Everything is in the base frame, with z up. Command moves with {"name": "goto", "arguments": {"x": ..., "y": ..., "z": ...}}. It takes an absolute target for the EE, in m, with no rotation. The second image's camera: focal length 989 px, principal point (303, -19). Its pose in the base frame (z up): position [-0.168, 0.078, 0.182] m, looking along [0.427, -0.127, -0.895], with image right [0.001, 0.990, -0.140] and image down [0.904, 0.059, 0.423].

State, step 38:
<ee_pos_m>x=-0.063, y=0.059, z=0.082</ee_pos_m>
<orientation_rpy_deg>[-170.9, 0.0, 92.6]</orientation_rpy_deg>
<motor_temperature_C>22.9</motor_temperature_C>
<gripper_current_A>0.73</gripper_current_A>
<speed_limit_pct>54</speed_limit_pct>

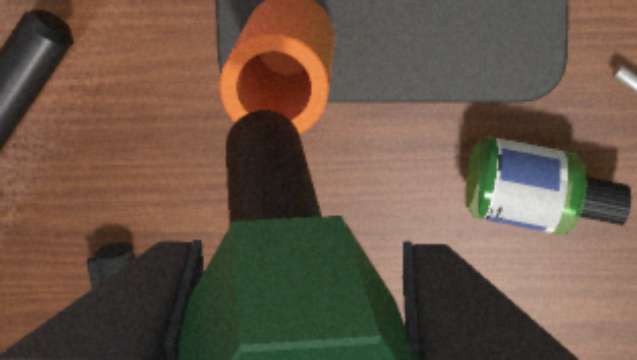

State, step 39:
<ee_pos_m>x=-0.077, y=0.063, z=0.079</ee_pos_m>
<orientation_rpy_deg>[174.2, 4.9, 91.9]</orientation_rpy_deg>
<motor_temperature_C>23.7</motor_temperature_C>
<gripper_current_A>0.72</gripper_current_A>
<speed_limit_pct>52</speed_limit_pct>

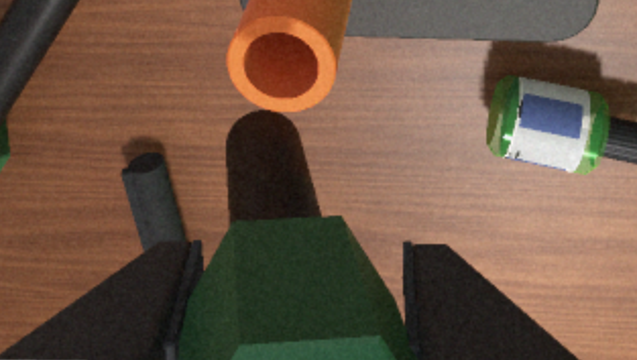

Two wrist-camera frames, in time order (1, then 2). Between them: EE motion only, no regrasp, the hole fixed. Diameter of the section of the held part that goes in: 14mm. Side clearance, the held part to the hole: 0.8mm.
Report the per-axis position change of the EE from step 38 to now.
x=-0.014, y=0.004, z=-0.003

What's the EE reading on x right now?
-0.077

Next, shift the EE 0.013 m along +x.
{"name": "goto", "arguments": {"x": -0.064, "y": 0.063, "z": 0.079}}

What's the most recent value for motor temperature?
23.7 C
